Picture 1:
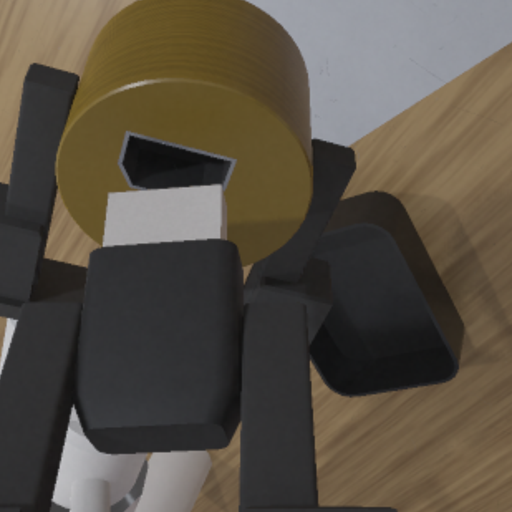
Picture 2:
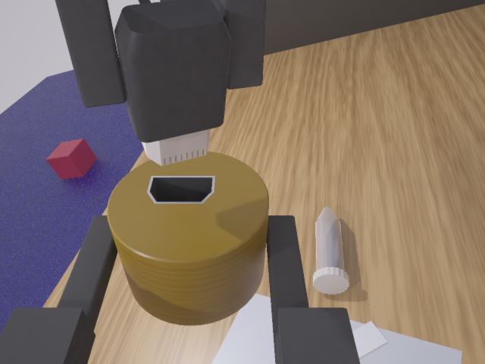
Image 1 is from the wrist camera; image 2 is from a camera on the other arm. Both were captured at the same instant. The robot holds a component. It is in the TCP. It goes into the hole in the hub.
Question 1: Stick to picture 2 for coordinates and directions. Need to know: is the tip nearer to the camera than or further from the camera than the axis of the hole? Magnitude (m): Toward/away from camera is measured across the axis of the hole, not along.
further, 0.004 m

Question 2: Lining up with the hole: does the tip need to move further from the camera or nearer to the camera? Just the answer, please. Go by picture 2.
nearer

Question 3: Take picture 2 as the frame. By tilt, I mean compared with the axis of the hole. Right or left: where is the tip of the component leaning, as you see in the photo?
left

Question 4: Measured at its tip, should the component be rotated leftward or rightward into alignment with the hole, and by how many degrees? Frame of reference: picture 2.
Rightward, 3°

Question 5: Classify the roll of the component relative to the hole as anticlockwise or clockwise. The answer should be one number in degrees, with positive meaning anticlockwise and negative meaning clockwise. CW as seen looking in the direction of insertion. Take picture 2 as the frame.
+24

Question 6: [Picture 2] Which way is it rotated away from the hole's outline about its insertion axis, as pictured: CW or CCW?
CCW

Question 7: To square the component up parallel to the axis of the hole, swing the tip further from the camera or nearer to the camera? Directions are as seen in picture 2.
nearer

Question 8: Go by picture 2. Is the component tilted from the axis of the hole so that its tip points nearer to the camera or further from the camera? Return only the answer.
further

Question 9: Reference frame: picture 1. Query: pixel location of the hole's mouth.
[173, 171]

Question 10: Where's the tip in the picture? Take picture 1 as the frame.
[171, 207]

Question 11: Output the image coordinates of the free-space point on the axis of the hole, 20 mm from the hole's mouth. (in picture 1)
[164, 230]

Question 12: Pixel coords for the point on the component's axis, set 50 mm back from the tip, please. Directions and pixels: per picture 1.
[158, 432]

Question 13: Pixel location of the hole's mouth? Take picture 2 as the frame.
[181, 189]

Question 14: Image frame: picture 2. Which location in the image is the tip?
[178, 147]

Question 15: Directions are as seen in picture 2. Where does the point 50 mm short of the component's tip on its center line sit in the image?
[173, 19]

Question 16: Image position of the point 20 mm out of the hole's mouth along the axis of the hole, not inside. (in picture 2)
[175, 147]

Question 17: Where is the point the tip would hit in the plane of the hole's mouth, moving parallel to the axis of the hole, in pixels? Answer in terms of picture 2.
[182, 182]

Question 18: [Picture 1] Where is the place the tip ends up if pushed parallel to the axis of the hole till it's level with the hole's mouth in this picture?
[178, 157]
